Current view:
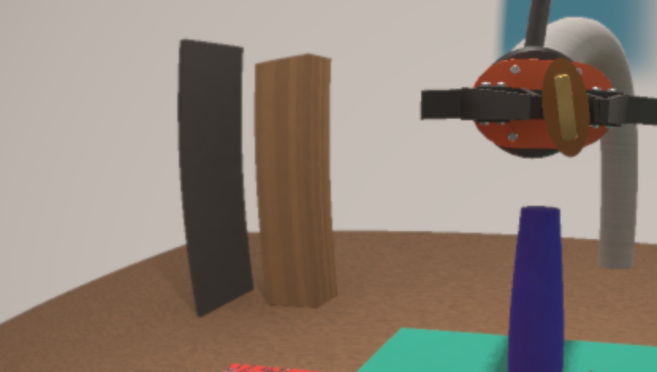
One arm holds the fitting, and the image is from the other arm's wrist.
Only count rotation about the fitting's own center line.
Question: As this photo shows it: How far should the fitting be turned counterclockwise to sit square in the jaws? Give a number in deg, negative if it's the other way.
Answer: -10
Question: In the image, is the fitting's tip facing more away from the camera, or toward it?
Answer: Toward
